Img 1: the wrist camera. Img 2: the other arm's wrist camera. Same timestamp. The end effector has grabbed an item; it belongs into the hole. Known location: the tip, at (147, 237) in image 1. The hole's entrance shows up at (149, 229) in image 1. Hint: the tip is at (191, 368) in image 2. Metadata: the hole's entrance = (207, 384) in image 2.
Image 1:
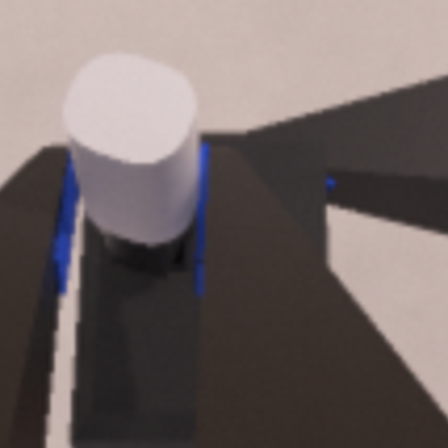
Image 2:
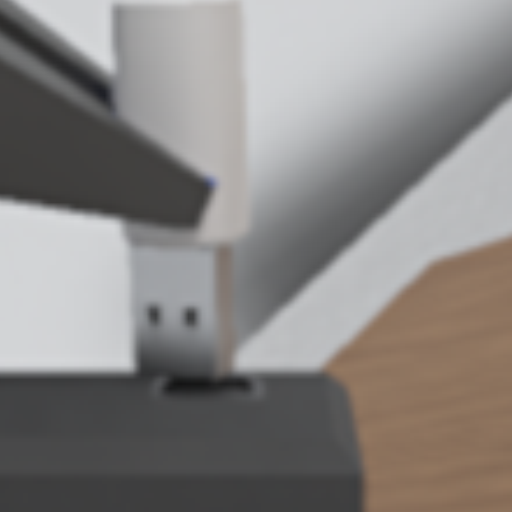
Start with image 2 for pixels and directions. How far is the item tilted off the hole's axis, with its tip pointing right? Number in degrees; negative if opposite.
1

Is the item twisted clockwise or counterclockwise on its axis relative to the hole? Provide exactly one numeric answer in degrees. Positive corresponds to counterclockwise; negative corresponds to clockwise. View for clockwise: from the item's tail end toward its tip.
-20

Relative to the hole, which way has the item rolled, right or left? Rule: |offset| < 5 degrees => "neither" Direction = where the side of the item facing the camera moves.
left

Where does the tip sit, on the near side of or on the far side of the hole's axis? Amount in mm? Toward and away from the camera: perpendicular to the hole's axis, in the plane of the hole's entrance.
far side, 0.1 mm
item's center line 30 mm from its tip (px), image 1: (131, 118)
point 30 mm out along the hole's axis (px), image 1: (130, 104)
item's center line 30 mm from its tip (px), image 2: (178, 27)
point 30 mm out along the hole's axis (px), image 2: (204, 44)
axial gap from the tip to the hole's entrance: 1.5 mm
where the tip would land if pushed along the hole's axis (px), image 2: (191, 384)
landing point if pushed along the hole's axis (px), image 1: (148, 242)

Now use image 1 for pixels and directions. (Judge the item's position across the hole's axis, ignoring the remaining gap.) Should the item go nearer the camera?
No

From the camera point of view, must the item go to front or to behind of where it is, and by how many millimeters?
To behind, 1.5 mm
